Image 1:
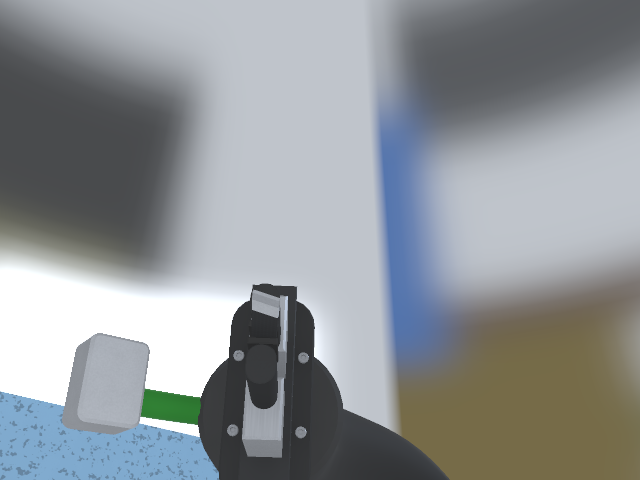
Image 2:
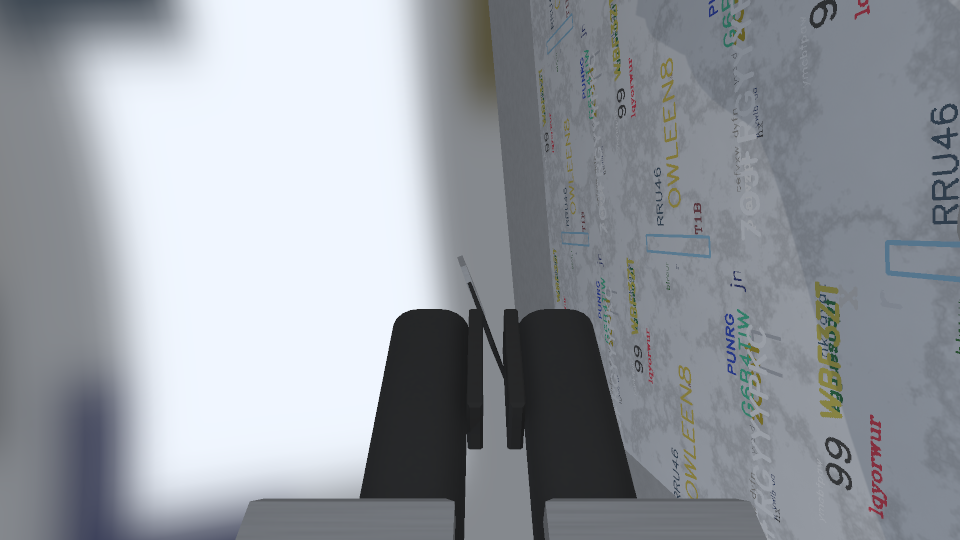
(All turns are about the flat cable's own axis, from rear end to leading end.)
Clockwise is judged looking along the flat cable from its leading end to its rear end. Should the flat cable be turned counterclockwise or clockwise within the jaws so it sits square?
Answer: counterclockwise

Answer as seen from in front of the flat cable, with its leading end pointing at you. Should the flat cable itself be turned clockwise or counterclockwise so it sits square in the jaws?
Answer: counterclockwise

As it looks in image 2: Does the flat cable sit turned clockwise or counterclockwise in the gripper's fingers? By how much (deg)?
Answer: counterclockwise, 18°
